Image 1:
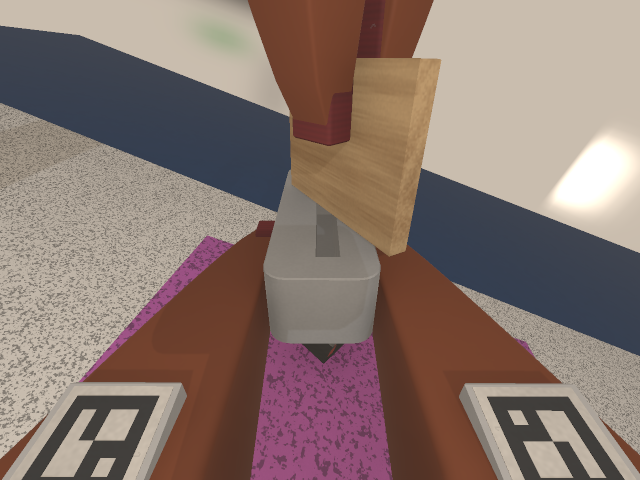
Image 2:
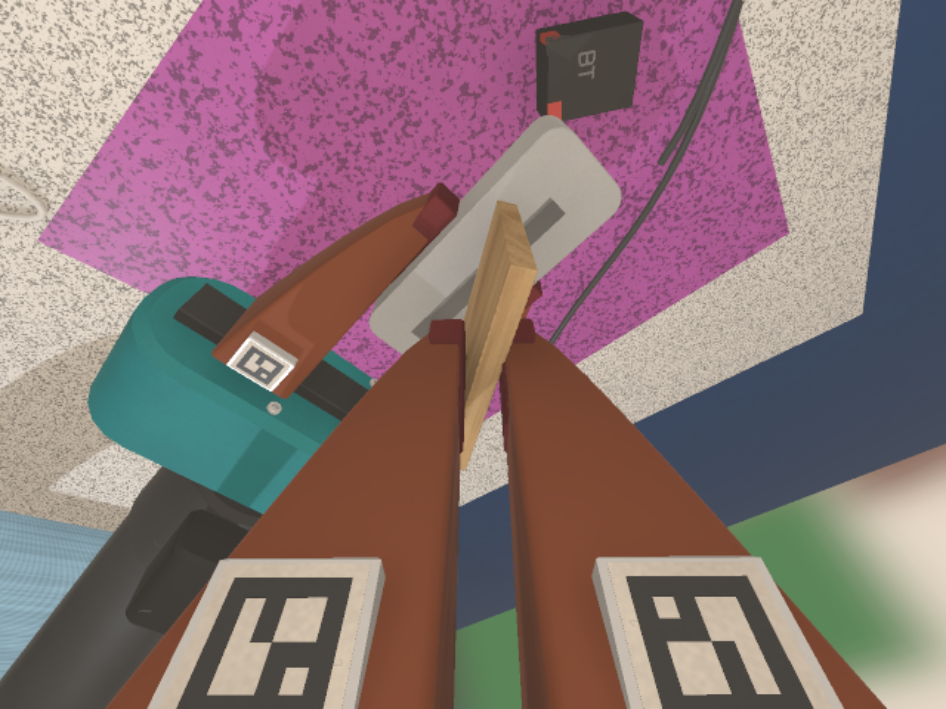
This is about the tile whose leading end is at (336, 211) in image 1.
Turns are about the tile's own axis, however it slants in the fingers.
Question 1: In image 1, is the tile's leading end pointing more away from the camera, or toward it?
away
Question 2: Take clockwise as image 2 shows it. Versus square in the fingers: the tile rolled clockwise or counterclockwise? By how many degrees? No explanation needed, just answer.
clockwise, 15.3 deg
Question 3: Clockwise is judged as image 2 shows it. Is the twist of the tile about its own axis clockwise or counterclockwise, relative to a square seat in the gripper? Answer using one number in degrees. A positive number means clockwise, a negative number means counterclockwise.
15.3
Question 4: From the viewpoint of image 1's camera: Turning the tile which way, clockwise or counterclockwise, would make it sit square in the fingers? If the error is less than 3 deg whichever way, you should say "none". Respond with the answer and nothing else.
counterclockwise
